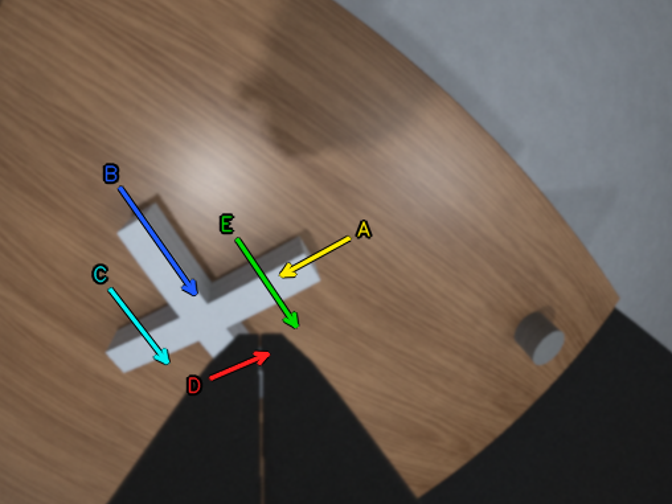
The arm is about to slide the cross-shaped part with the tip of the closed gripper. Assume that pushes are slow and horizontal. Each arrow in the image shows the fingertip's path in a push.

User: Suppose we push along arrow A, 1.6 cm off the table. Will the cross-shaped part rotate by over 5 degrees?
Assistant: No
